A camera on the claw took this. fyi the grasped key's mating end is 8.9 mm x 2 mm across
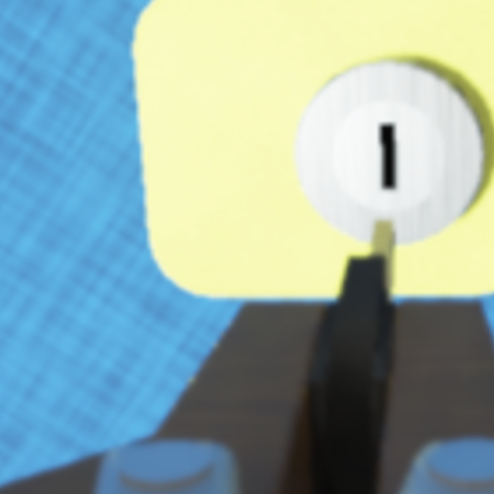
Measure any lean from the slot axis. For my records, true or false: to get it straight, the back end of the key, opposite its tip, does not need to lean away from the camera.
False
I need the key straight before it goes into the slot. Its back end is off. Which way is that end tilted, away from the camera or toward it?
Toward the camera.
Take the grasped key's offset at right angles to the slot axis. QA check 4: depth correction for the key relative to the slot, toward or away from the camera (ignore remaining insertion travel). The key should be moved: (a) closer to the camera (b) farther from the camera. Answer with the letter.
b
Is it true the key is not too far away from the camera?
Yes
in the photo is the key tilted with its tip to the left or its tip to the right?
left
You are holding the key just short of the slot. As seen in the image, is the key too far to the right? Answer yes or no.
Yes
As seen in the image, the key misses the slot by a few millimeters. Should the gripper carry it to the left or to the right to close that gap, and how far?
To the left, 3.0 mm
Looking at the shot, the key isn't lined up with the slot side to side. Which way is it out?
Right
